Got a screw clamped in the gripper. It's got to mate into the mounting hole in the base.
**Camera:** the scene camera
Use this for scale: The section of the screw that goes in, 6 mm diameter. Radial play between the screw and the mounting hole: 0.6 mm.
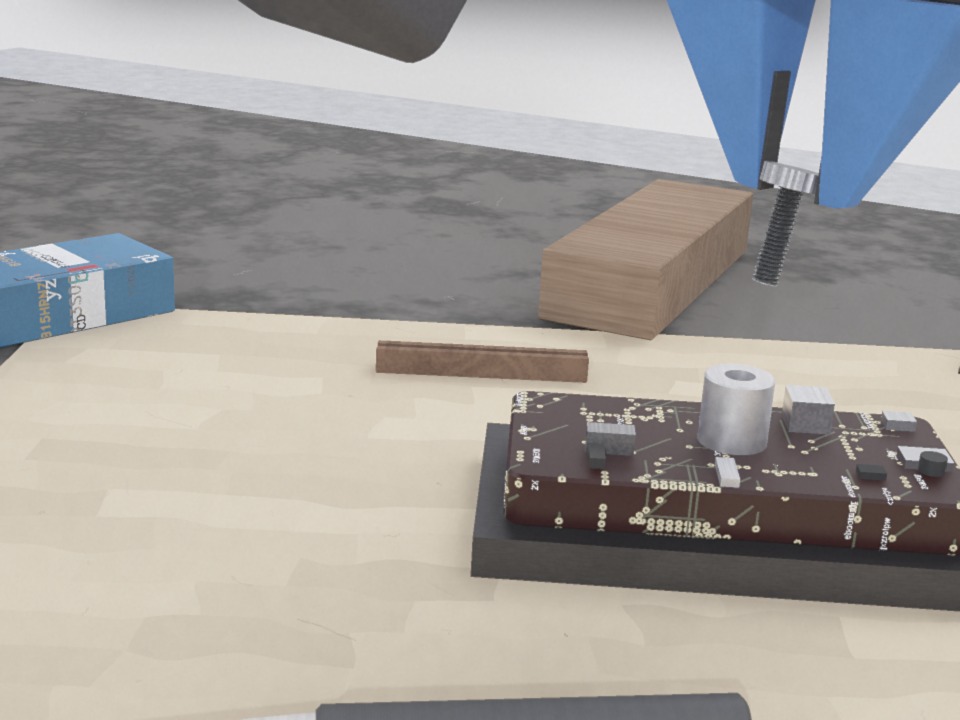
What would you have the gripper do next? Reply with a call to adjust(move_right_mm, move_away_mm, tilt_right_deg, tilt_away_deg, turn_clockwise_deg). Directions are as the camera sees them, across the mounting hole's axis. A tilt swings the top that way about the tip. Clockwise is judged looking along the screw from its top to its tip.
adjust(-2.8, -0.4, -9, -8, 0)

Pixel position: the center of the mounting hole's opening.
(740,375)

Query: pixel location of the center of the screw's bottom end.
(764,282)

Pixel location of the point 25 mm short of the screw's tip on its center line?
(796,172)

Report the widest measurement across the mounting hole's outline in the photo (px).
32 px

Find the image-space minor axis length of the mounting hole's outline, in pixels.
11 px

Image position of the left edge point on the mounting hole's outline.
(724,373)

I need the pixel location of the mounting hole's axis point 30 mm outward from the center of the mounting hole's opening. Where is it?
(756,248)

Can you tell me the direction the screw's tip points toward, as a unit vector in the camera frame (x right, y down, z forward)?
[-0.22, 0.94, 0.24]

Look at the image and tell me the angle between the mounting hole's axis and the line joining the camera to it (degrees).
70°

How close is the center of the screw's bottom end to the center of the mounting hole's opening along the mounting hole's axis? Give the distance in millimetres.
22.2 mm
